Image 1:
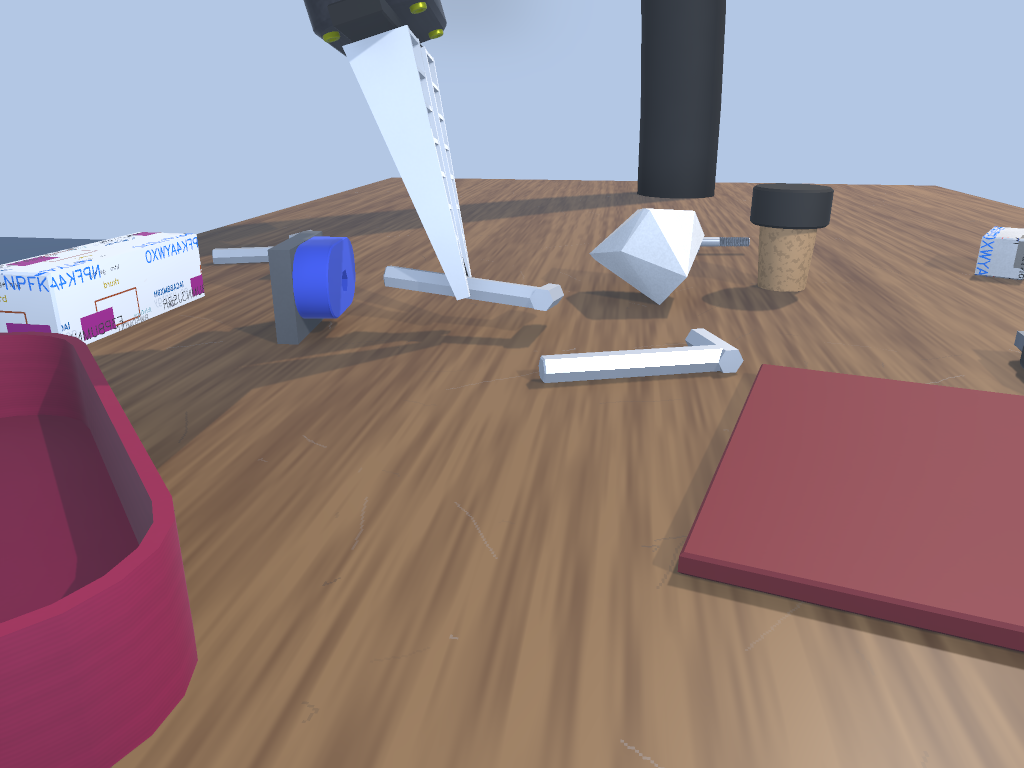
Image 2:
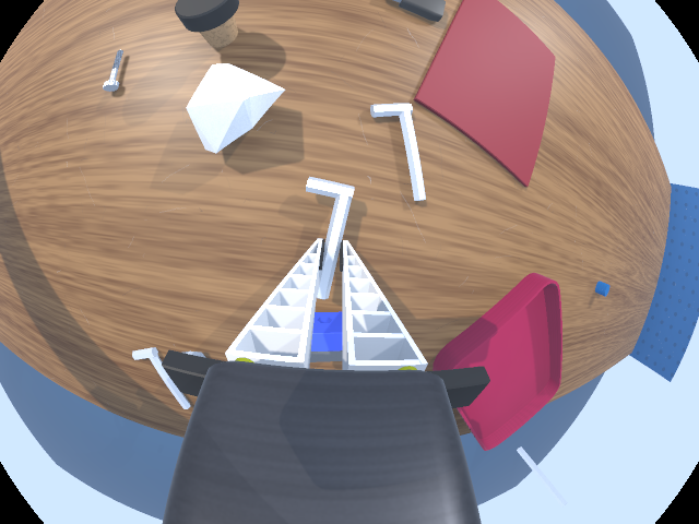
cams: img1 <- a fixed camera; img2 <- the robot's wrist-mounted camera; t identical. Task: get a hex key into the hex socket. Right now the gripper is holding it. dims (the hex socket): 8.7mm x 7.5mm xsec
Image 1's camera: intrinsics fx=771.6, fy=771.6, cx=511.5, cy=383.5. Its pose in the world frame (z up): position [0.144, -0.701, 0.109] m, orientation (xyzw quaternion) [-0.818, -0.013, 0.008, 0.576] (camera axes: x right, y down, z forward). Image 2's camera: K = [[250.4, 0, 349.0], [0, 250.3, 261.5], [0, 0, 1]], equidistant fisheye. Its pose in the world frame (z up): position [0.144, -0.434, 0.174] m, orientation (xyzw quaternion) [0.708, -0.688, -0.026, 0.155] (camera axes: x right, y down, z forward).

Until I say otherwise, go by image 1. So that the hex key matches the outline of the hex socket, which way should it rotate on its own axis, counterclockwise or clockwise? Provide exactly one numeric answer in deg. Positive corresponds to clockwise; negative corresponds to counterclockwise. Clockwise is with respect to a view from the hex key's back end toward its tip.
-7
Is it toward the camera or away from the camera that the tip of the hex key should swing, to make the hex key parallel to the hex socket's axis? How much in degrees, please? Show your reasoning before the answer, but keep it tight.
If it were straight, the hex key would be seen about 79° from end-on
It's seen about 69° from end-on
Its back end leans 79 - 69 = 10° toward the camera, so its tip points away from the camera
Answer: toward, 10°
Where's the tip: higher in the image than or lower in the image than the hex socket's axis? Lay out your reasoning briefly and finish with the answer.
Tip at [386, 275], hex socket at [344, 281]
Gap along the axis ≈ 14.0 mm
Pushed straight in, it lands at [346, 275]
Its miss has a component of 6.4 px up in the image
Scale that way ≈ 2.97 px/mm
Offset = 6.4 / 2.97 = 2.2 mm
Answer: higher
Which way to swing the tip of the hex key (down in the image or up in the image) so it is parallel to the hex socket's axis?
down
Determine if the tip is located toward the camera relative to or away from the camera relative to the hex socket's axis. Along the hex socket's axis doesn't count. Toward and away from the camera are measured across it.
away
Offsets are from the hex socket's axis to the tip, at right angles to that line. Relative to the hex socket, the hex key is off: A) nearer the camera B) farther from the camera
B
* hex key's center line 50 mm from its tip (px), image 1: [529, 296]
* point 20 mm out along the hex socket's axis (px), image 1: [403, 282]
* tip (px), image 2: [320, 297]
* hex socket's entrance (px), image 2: [324, 319]
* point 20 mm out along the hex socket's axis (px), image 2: [325, 285]
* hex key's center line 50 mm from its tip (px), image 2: [342, 201]
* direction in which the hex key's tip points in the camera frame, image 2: [-0.23, 0.97, 0.12]
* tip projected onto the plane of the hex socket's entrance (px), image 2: [320, 321]
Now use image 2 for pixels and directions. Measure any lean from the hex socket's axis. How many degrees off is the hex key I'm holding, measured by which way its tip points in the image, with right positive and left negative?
-11°
